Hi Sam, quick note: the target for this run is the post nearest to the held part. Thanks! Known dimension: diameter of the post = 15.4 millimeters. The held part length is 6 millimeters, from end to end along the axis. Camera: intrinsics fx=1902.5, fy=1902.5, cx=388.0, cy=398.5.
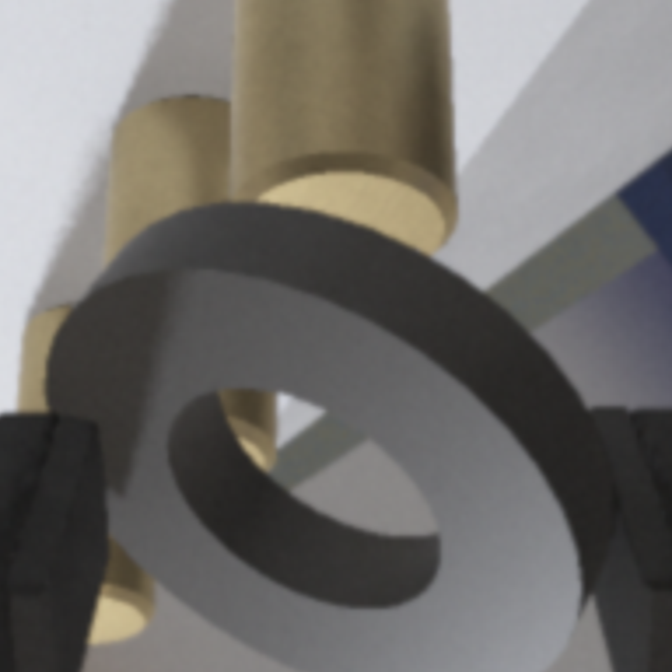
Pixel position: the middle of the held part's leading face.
[348, 430]

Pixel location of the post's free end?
[343, 230]

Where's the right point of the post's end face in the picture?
[444, 230]

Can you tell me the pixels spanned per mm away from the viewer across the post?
8.2

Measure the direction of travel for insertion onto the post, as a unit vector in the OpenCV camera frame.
[-0.02, -0.88, 0.47]

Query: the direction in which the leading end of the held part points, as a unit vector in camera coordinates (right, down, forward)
[0.42, -0.66, 0.62]

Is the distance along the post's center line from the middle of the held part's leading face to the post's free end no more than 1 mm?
No

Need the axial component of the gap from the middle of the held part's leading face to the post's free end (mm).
17.9

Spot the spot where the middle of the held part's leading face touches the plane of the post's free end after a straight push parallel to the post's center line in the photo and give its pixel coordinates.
[347, 181]

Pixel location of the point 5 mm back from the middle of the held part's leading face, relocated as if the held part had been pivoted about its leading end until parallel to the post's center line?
[349, 507]

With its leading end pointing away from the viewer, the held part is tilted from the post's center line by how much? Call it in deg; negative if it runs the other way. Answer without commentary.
15.1

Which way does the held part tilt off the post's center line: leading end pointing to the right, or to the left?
Right

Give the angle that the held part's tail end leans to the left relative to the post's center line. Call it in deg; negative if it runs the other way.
26.0

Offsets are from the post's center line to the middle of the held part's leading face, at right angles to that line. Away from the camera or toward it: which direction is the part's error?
Toward the camera.

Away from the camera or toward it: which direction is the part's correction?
Away from the camera.

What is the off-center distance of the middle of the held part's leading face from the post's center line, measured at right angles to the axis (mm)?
5.8

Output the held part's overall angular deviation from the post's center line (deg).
29.8
